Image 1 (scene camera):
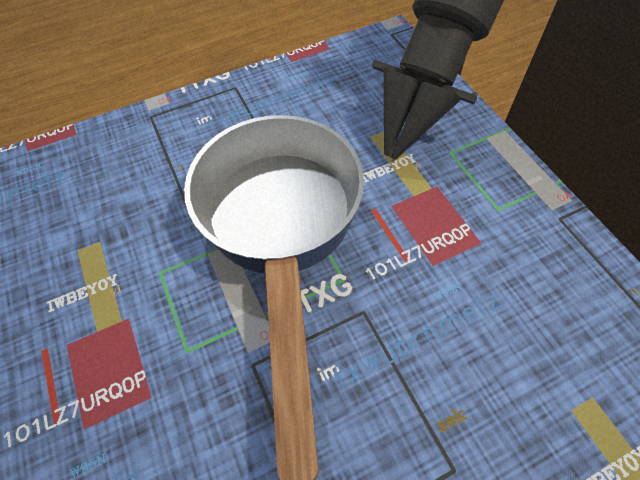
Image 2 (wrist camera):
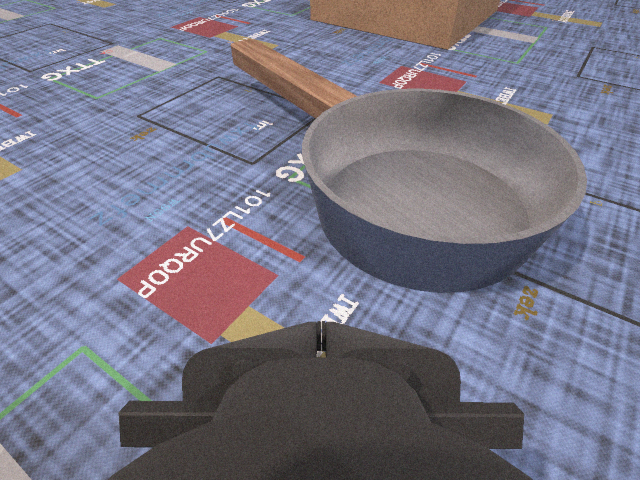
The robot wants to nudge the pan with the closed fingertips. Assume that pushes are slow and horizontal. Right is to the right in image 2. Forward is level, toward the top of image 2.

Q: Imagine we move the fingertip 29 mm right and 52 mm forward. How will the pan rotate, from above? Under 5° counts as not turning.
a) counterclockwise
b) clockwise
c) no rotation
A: c
